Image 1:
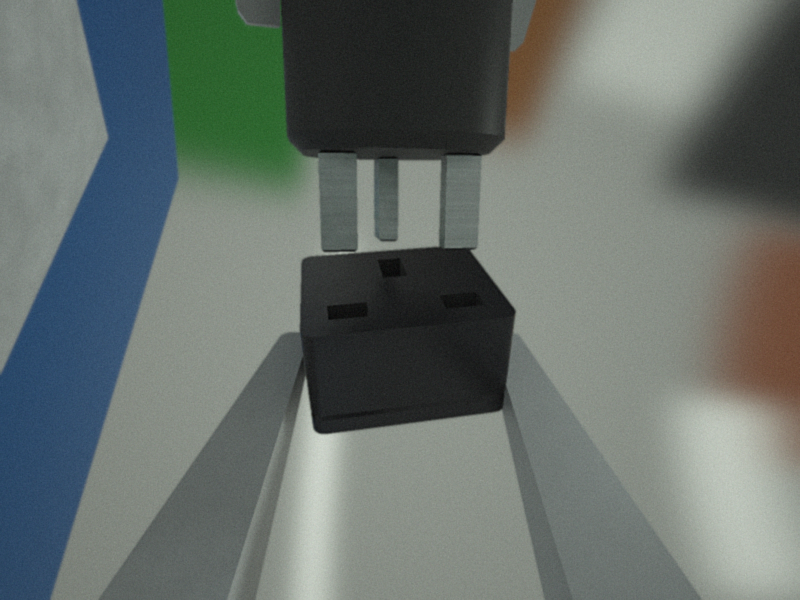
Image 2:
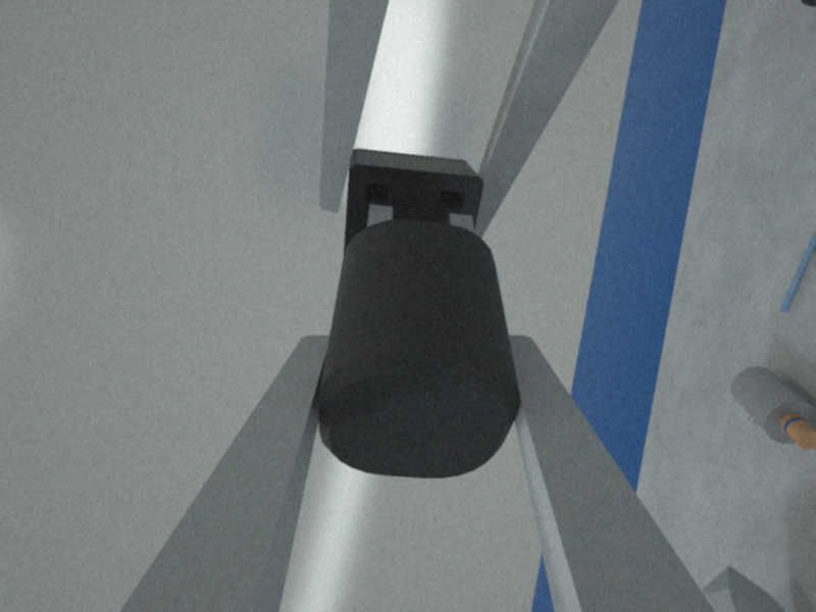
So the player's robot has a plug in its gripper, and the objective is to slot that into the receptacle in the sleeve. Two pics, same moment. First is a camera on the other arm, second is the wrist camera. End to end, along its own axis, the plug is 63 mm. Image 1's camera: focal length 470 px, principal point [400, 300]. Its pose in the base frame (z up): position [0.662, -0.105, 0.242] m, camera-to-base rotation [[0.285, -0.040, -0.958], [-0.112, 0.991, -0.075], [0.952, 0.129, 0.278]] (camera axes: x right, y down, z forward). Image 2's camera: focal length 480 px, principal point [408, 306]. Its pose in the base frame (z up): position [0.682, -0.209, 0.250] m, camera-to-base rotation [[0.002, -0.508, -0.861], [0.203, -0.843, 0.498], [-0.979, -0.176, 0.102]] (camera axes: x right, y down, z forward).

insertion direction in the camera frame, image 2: [-0.08, -0.49, 0.87]
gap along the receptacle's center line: 8 mm
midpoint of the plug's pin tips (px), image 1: [391, 243]
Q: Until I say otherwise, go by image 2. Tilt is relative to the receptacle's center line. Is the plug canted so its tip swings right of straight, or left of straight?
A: Right
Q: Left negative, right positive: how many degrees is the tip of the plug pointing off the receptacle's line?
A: 9°
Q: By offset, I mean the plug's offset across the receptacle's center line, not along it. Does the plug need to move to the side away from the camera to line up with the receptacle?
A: No
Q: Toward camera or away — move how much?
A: 2 mm toward the camera.
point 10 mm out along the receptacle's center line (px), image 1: [397, 237]
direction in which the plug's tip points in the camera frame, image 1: [-0.01, 0.97, 0.24]
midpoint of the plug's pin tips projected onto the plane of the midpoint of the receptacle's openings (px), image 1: [392, 279]
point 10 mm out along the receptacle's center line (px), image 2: [414, 239]
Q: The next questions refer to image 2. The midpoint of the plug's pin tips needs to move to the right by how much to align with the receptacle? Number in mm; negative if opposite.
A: 0
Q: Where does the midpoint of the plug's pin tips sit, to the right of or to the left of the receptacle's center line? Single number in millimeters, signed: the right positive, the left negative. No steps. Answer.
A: 0
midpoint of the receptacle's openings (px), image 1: [397, 282]
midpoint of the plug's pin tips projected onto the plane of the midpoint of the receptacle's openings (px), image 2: [413, 233]
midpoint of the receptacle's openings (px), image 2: [411, 227]
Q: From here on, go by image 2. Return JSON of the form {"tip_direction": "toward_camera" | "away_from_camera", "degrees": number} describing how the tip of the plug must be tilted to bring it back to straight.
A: {"tip_direction": "away_from_camera", "degrees": 13}
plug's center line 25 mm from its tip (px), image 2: [415, 301]
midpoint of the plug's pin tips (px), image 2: [415, 242]
